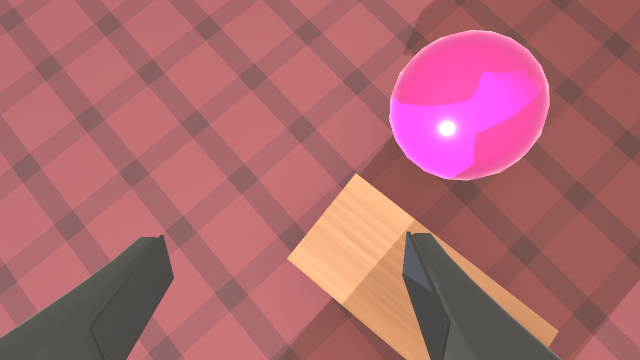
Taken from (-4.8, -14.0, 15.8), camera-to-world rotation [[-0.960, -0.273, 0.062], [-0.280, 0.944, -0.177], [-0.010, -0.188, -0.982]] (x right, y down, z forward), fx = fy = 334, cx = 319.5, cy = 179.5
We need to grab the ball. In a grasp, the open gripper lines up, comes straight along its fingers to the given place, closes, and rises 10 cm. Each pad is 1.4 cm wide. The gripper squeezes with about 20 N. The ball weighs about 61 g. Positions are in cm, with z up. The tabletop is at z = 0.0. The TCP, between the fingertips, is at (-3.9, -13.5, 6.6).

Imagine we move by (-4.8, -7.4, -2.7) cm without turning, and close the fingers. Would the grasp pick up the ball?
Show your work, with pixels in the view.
Open fingertips: (389, 98) and (556, 95)
Their height above the table: 3.9 cm
Way in: clear.
The fingers overlap it by 2.1 cm from their tips.
Width at the pads: 5.5 cm
Once gripped, the pads press on it about 15° from head-on.
Weight: about 61 g
Center of mass: (462, 108)
The pads can hold that.
Answer: Yes.

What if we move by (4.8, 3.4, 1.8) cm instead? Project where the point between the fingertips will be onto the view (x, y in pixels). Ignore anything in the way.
(7, 356)

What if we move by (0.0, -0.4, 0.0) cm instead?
(292, 239)
